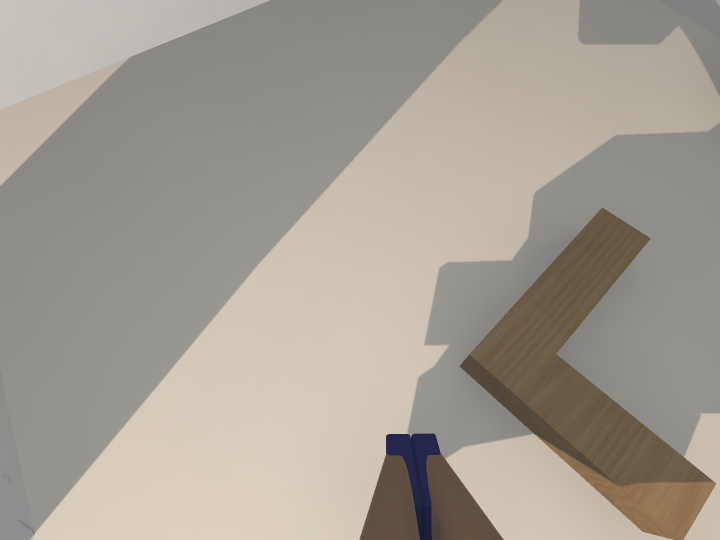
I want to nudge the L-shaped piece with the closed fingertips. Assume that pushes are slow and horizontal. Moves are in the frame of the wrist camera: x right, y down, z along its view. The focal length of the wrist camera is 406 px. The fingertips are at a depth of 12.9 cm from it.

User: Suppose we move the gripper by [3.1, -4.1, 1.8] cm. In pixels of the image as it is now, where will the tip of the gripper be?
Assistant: [488, 324]

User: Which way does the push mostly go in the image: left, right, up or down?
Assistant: up

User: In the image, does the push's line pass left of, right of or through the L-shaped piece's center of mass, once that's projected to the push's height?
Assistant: Left of it

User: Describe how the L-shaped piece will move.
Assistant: It slides, and turns clockwise by about 25° (seen from above).

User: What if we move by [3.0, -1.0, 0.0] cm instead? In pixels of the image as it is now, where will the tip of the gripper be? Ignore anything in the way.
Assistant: [505, 430]

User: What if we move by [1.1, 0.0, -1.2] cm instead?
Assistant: [455, 480]
